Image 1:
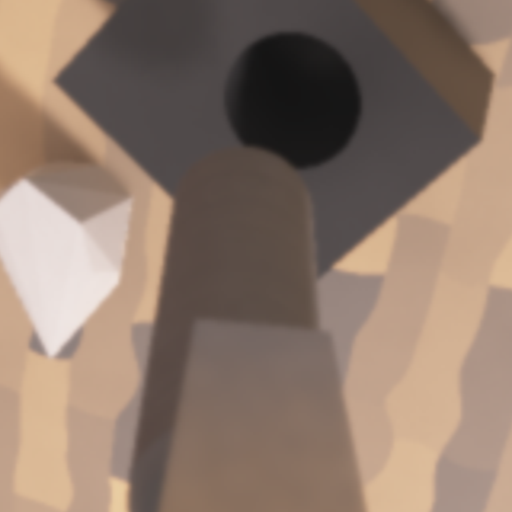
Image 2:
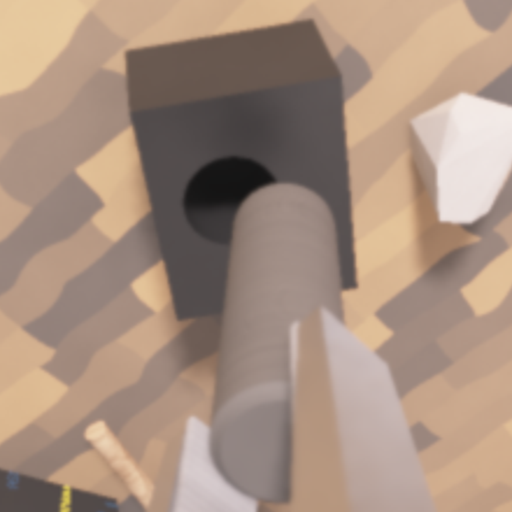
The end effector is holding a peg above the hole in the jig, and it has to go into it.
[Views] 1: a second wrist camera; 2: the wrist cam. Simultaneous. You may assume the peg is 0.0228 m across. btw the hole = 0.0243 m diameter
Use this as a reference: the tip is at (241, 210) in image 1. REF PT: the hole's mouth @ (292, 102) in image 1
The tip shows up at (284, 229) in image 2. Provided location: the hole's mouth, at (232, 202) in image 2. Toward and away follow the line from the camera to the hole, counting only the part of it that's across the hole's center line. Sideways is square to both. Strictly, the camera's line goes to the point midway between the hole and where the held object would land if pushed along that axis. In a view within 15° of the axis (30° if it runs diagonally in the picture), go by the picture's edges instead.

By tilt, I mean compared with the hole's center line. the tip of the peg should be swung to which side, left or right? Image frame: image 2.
left
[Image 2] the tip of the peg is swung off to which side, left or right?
right
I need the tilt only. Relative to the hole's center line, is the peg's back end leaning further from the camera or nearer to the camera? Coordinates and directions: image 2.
Nearer
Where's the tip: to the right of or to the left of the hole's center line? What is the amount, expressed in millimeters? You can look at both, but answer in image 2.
10.2 mm right
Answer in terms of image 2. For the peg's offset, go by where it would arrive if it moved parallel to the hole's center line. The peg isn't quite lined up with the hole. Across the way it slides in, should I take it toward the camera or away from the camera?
away
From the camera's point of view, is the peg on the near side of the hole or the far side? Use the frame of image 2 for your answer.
The near side.
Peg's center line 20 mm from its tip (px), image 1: (239, 261)
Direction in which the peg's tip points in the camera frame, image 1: [0.00, -0.54, 0.84]
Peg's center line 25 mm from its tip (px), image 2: (284, 277)
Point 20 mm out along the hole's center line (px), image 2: (241, 243)
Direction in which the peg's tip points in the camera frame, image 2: [0.00, -0.54, 0.84]
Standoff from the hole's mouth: 24.9 mm
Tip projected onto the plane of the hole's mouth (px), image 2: (269, 178)
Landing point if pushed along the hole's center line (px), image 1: (271, 157)
